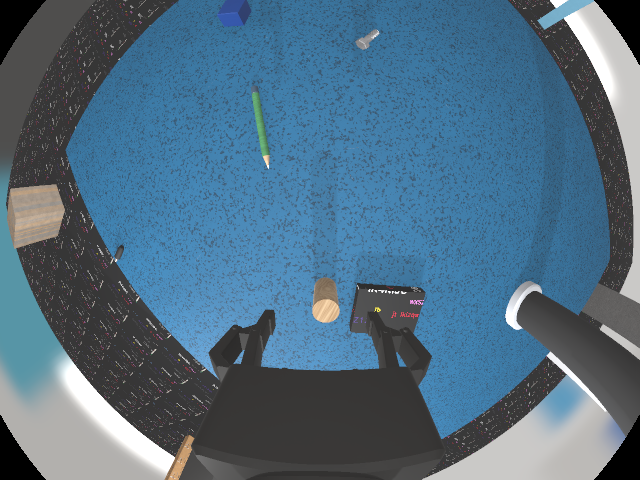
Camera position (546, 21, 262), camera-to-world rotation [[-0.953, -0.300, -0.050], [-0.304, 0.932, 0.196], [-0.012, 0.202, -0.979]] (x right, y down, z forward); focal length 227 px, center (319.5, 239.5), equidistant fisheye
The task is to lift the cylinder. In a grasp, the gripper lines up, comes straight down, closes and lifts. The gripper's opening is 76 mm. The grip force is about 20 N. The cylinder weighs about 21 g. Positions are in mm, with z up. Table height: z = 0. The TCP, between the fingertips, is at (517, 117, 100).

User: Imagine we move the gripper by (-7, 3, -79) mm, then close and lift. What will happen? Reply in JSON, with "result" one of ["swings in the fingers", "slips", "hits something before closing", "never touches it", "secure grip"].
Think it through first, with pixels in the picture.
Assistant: Open fingertips: (293, 286) and (359, 287)
Their height above the table: 21 mm
Way in: clear.
The fingers overlap it by 39 mm from their tips.
Width at the pads: 26 mm
Once gripped, the pads press on it about 10° from head-on.
Weight: about 21 g
Center of mass: (325, 298), 9 mm horizontally from the middle of where it's gripped
The pads can hold that.
Answer: {"result": "secure grip"}

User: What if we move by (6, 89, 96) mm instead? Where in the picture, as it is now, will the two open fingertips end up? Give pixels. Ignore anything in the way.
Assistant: (225, 459) and (326, 471)

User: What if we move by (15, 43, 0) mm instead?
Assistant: (249, 348) and (332, 353)
